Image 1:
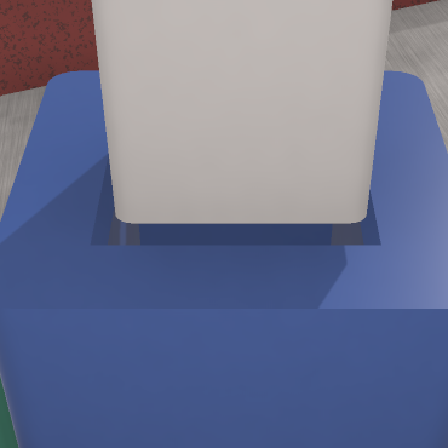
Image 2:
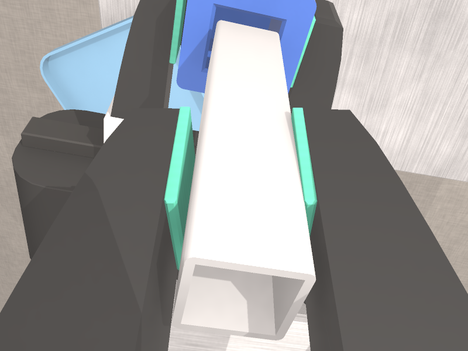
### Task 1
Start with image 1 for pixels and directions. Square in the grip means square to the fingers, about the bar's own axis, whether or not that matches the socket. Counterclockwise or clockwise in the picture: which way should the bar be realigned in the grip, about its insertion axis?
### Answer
counterclockwise

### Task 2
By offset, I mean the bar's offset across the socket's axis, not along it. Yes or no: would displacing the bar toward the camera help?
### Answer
No

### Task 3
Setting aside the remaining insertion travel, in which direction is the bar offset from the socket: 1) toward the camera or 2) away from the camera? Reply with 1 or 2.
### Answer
1

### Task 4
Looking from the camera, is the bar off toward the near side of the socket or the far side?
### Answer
Near side
